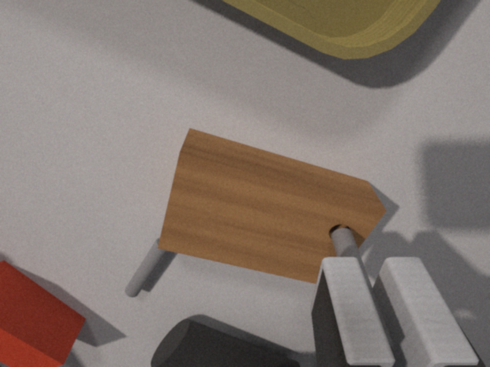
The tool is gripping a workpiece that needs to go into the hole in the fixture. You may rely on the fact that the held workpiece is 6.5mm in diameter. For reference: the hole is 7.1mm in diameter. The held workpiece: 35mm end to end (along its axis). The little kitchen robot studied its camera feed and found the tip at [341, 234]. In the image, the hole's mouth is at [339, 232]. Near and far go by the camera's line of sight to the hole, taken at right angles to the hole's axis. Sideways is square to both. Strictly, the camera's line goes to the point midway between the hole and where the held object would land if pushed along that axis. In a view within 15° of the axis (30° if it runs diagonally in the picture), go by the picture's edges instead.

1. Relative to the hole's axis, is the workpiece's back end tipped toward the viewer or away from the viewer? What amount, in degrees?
away, 4 degrees

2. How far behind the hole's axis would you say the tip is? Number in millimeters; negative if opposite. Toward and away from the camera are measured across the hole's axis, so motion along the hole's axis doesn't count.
-0.7

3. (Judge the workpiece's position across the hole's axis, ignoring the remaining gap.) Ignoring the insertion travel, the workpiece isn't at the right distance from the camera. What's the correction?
Move it farther from the camera.
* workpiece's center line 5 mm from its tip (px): [345, 246]
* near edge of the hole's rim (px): [336, 224]
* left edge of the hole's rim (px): [328, 235]
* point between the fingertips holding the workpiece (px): [359, 286]
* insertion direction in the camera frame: [0.00, -0.55, 0.84]
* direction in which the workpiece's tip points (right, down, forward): [0.01, -0.61, 0.79]
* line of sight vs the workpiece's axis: 49 degrees
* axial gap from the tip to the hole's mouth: 1.6 mm
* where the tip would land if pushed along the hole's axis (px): [339, 230]
